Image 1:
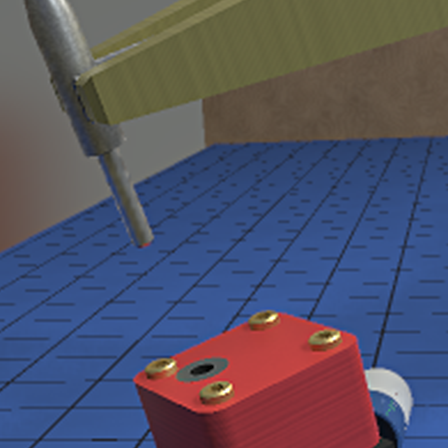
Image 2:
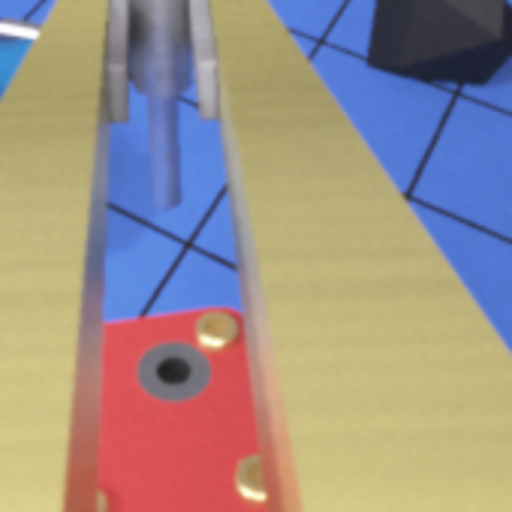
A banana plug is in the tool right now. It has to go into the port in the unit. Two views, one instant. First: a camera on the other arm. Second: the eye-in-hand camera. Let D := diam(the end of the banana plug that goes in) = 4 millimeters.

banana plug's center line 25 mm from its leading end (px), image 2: (160, 33)
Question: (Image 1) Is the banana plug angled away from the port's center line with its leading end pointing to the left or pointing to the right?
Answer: right
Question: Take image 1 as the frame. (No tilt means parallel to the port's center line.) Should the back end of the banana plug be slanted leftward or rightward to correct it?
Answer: It should be slanted rightward.
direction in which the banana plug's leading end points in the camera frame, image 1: [0.30, 0.81, 0.50]
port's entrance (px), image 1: (202, 369)
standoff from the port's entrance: 26.2 mm
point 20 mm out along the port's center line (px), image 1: (171, 270)
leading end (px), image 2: (167, 204)
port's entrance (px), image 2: (173, 371)
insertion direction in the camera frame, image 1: [0.23, 0.84, 0.49]
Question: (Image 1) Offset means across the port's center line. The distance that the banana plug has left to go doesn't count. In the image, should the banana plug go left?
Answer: No
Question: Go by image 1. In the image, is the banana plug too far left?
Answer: Yes
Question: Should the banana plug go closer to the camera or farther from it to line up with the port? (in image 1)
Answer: Farther
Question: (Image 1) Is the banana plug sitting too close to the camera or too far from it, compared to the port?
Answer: Too close
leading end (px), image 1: (144, 244)
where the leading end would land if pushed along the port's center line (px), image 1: (186, 375)
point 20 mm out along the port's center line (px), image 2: (168, 258)
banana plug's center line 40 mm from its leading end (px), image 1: (51, 17)
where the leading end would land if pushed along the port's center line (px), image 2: (173, 352)
